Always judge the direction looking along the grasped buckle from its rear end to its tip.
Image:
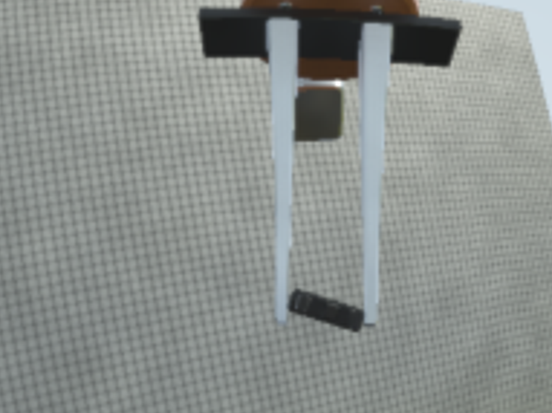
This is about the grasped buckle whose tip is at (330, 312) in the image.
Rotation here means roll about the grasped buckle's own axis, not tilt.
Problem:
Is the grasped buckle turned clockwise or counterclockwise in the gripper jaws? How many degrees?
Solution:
16.0° counterclockwise
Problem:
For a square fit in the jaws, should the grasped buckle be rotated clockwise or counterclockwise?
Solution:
Clockwise
